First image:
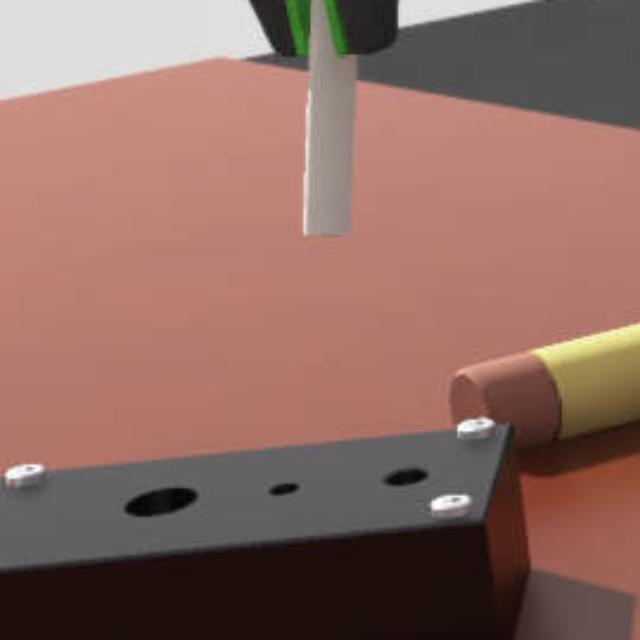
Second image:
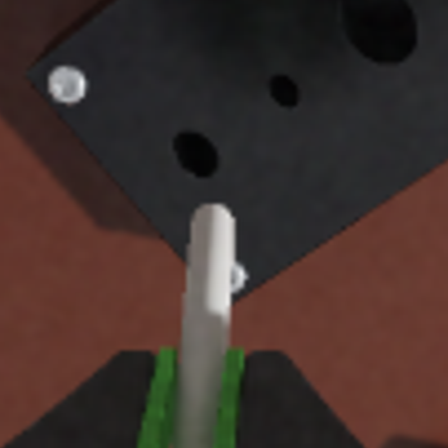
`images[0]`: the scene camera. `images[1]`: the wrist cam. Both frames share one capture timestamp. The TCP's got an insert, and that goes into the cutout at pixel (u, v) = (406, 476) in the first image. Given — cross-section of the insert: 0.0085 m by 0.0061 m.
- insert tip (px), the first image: [327, 235]
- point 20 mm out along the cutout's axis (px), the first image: [390, 354]
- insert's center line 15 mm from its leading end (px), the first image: [330, 139]
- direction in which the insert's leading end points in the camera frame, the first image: [-0.03, 1.00, -0.04]
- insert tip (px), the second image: [212, 227]
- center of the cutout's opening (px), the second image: [195, 155]
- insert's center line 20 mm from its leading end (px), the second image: [205, 320]
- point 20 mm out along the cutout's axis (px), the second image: [182, 198]
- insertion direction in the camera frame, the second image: [0.04, -0.49, 0.87]
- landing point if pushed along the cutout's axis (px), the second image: [234, 136]
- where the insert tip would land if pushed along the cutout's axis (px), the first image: [359, 479]
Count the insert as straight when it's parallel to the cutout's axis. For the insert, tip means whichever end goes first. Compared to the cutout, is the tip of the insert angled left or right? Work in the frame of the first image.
Left.
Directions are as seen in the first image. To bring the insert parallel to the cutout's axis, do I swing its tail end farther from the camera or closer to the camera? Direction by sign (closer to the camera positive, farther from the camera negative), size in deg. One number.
13
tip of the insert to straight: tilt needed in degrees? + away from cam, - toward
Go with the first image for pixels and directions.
+13°
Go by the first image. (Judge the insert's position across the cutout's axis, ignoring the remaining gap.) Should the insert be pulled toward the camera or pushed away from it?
pulled
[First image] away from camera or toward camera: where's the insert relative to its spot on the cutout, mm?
away from camera, 2.4 mm
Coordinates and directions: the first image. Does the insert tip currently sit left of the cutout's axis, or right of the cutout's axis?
left
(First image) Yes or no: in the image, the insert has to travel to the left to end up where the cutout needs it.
No
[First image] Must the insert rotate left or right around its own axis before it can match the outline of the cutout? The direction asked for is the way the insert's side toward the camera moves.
right
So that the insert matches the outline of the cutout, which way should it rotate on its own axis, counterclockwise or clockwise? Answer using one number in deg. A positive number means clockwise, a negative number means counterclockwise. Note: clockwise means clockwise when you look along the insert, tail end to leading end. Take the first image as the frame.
-37
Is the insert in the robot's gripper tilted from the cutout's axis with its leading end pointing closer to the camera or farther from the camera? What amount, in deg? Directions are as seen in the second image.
14° closer
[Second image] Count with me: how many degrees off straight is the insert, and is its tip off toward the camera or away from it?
14 degrees, toward the camera.
